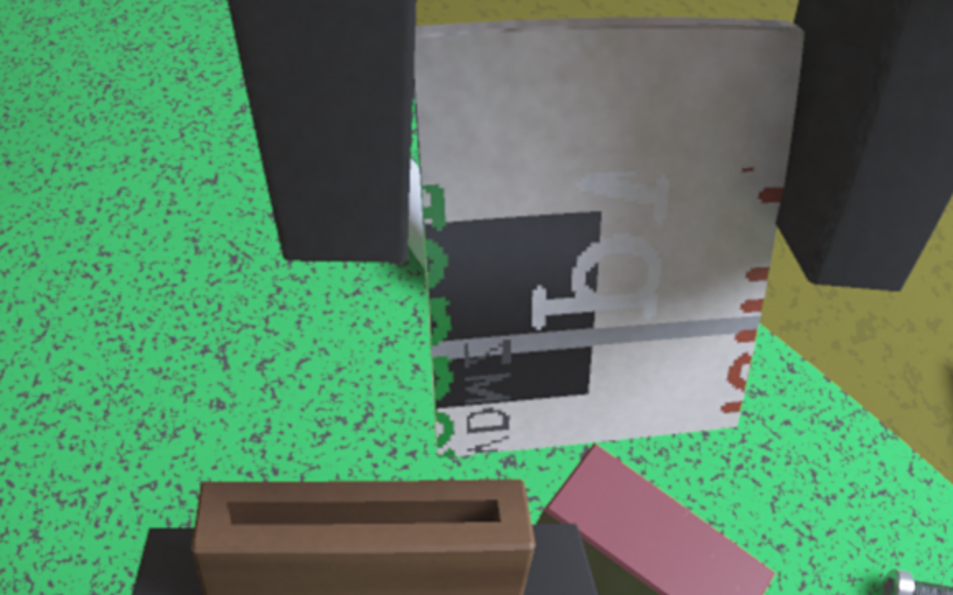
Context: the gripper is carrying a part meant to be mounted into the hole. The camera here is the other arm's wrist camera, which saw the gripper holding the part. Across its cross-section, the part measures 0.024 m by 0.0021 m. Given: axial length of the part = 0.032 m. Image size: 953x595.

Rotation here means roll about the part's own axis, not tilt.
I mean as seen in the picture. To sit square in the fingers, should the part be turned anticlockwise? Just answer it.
No

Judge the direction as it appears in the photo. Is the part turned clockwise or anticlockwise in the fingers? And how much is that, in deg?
Anticlockwise, 4.2 degrees

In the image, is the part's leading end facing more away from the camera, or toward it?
Away
